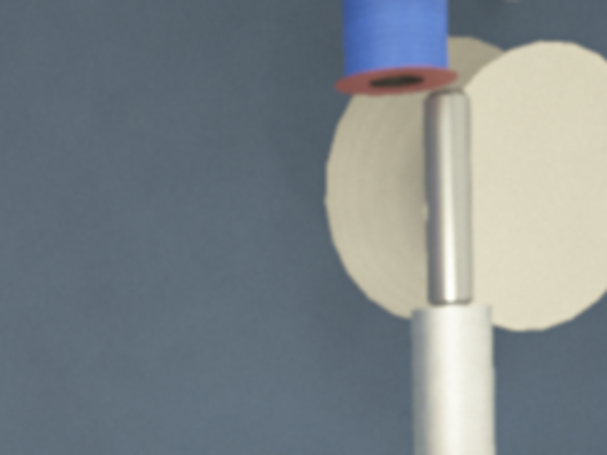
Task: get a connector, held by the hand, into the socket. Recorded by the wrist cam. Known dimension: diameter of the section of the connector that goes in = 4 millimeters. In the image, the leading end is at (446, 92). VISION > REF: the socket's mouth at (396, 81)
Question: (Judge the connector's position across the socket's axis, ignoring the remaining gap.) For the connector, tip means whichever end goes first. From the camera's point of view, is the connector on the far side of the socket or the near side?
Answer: The far side
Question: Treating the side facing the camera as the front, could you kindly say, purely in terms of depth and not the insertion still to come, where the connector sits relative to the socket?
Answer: Behind it
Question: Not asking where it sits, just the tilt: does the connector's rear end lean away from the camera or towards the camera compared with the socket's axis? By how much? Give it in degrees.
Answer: 0.0°
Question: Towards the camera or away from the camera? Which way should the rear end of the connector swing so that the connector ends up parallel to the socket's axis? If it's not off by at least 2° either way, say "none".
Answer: none
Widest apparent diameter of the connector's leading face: 33 px
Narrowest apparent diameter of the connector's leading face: 7 px
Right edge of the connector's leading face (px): (462, 90)
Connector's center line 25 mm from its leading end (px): (452, 388)
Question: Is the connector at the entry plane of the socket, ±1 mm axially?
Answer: Yes
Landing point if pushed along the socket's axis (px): (446, 90)
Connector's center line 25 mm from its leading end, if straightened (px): (452, 388)
